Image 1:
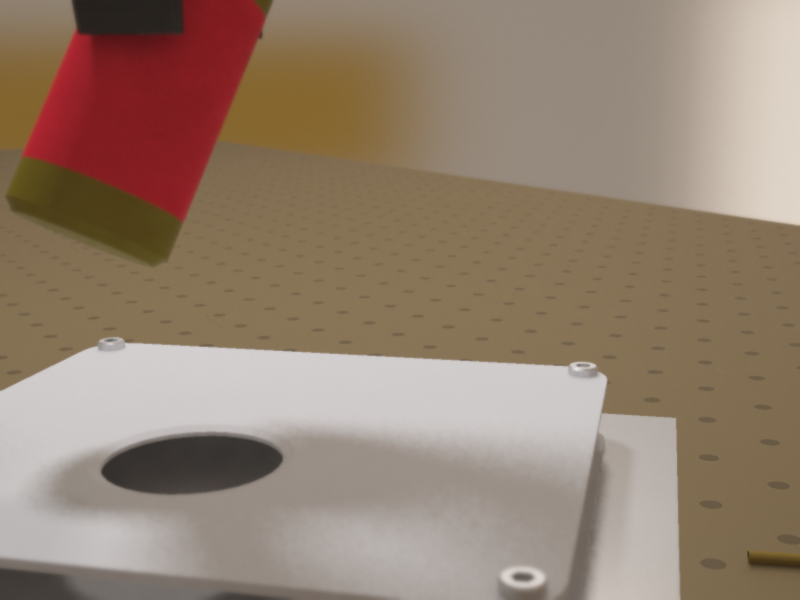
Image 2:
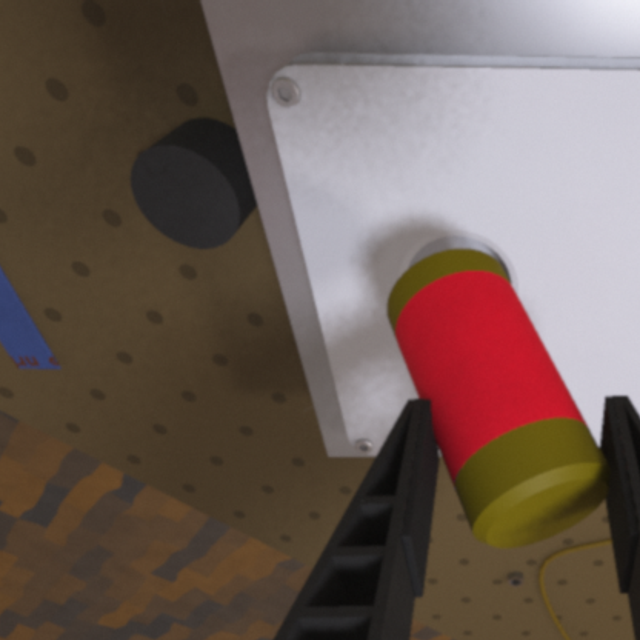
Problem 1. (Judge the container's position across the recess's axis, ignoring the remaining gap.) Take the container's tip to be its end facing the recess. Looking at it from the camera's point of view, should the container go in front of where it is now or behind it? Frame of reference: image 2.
behind
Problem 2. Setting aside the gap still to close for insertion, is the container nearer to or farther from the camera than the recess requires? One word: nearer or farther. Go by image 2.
nearer
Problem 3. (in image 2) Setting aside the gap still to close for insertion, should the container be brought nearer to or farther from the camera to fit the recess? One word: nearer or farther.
farther
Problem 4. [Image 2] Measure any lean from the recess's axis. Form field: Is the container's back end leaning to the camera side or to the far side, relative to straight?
The back end leans 13° to the far side.
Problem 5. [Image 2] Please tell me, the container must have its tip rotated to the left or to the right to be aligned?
To the right.
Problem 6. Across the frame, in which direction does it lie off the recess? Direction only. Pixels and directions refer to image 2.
left
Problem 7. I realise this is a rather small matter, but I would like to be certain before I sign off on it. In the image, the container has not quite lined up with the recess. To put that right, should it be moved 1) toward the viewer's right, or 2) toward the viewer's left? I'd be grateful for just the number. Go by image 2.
1
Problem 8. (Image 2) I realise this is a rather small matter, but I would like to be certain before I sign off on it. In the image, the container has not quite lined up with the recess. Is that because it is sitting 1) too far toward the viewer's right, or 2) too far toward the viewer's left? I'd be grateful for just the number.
2
